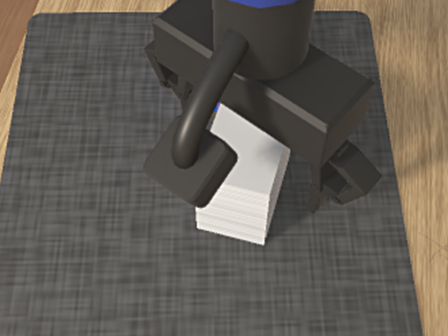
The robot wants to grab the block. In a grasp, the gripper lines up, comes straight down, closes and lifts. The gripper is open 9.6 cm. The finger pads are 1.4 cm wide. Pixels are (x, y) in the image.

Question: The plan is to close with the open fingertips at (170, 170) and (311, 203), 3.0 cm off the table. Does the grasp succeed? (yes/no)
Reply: yes
